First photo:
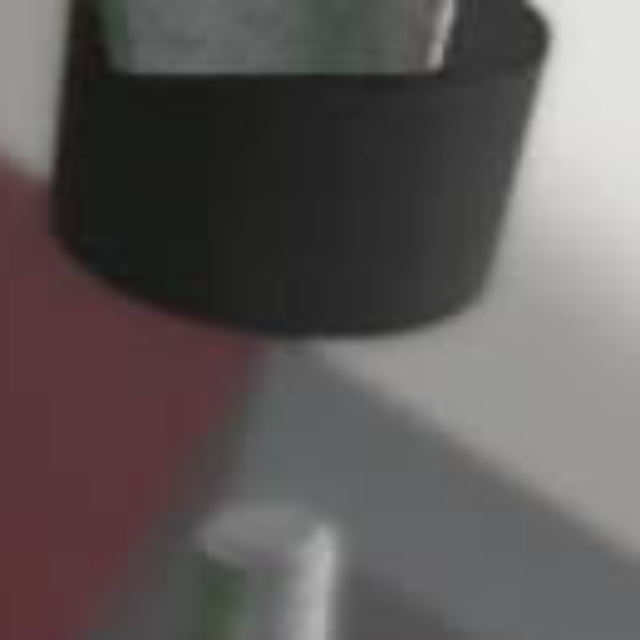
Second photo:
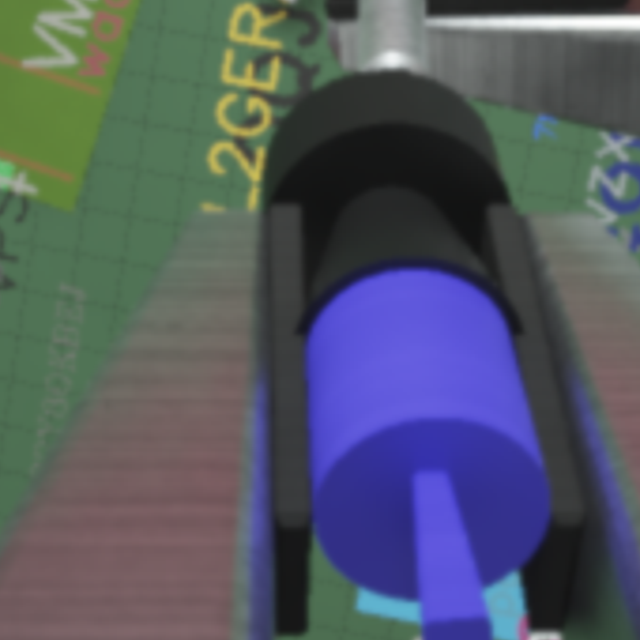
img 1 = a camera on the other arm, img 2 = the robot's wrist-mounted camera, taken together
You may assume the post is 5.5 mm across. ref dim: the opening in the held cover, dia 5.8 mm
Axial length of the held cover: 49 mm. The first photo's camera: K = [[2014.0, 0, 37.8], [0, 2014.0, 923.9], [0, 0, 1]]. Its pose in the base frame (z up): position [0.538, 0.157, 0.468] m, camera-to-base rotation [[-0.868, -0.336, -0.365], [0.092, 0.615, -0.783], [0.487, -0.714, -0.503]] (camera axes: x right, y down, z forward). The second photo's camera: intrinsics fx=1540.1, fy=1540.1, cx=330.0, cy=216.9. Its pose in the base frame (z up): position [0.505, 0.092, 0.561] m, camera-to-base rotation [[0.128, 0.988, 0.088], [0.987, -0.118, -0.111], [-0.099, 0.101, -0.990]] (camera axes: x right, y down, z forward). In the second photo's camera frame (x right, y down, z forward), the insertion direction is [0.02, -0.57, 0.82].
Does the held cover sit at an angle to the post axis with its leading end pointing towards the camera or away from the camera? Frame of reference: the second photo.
Away
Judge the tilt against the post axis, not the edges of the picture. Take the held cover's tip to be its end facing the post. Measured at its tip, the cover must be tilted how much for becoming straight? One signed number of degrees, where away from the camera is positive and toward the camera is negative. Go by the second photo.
-6°
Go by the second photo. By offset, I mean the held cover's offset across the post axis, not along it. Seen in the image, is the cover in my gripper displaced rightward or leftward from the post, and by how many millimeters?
Leftward, 1.0 mm
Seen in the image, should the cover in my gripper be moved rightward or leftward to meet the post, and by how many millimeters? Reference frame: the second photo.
Rightward, 1.0 mm
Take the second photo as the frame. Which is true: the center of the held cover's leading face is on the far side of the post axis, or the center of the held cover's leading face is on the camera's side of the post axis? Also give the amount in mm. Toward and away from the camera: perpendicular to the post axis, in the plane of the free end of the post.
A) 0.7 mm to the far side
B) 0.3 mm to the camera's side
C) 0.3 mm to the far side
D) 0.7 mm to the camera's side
A
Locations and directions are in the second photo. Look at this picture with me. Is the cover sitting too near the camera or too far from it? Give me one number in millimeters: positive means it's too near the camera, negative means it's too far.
-0.7 mm
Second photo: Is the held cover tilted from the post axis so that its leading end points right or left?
Left
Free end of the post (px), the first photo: [268, 523]
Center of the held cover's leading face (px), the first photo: [267, 241]
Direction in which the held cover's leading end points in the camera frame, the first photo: [-0.10, 0.74, 0.67]
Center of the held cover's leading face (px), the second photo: [380, 176]
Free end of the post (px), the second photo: [393, 89]
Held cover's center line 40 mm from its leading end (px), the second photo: [439, 560]
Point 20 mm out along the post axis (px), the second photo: [396, 242]
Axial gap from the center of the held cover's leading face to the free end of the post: 11.0 mm
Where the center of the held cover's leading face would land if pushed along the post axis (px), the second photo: [379, 97]
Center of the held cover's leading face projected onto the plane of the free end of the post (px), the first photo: [248, 511]
